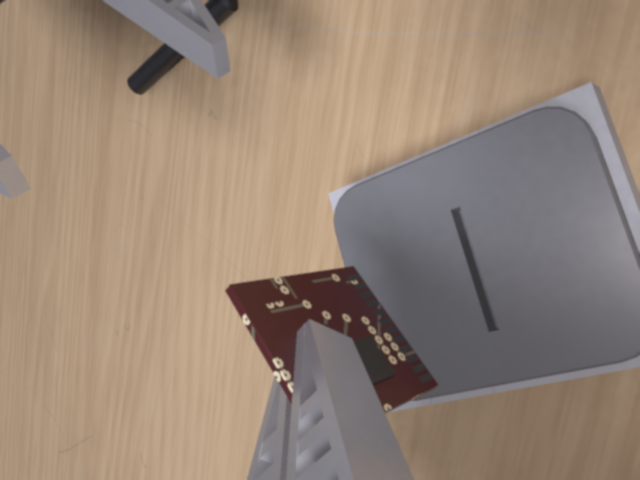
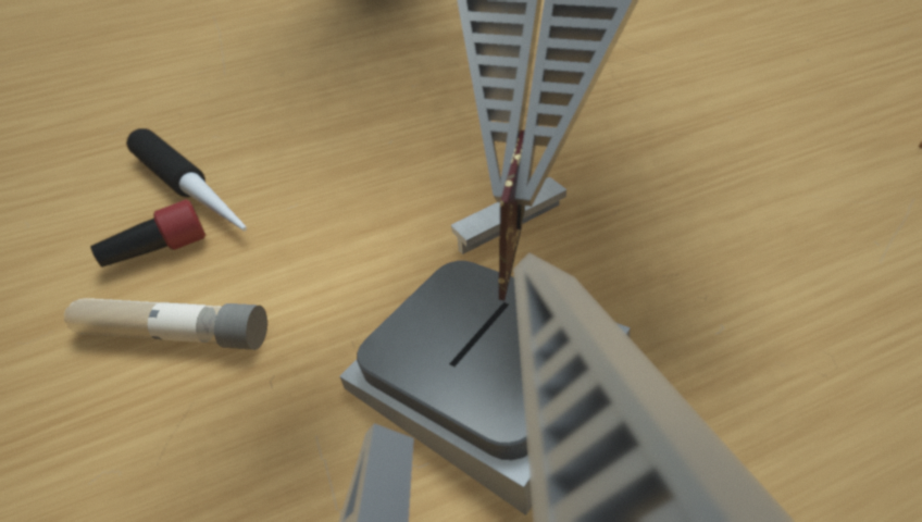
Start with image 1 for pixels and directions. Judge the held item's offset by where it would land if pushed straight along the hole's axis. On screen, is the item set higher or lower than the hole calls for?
lower
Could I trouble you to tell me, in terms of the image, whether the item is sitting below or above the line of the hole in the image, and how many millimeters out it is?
Below, 7.3 mm
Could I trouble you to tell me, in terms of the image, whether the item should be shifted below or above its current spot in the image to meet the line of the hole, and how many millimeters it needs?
Above, 7.3 mm
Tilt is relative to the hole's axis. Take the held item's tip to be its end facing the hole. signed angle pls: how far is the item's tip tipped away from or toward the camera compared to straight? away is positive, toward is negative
-9.8°
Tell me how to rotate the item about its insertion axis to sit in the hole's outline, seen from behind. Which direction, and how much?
Clockwise, 23.8 degrees
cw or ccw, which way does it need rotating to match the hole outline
cw
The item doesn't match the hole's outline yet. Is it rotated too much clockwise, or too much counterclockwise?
It's rotated too much counterclockwise.
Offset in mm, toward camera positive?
-9.4 mm
